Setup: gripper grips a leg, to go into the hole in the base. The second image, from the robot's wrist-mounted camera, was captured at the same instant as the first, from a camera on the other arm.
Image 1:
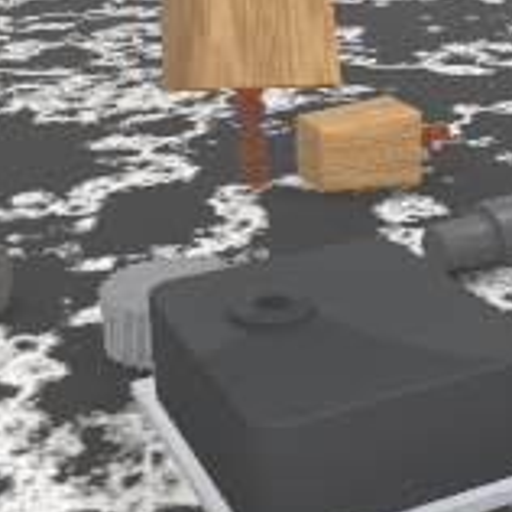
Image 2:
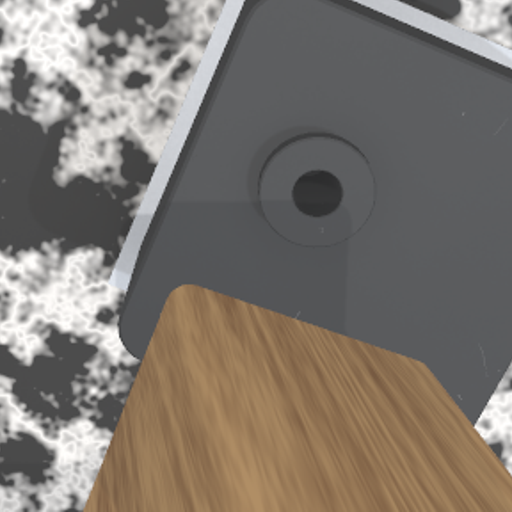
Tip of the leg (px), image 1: [253, 184]
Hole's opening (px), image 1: [271, 301]
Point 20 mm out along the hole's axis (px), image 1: [268, 228]
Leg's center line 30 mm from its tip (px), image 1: [247, 53]
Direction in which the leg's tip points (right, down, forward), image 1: [0.05, 1.00, 0.03]
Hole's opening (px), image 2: [317, 194]
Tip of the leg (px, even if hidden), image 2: [226, 375]
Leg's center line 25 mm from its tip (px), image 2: [262, 477]
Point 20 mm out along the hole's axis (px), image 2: [329, 241]
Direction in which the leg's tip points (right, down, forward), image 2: [-0.18, -0.05, 0.98]
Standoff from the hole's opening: 38.7 mm
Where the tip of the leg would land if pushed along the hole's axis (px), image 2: [231, 250]
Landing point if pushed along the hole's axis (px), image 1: [260, 338]

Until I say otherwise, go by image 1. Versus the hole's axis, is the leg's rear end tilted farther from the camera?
Yes

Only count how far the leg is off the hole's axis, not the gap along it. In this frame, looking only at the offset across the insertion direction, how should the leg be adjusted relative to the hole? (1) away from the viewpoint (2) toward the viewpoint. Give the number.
1

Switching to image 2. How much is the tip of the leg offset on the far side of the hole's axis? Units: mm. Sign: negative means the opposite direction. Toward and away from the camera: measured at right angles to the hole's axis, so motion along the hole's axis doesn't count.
10.1

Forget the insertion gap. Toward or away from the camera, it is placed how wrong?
Too far away from the camera
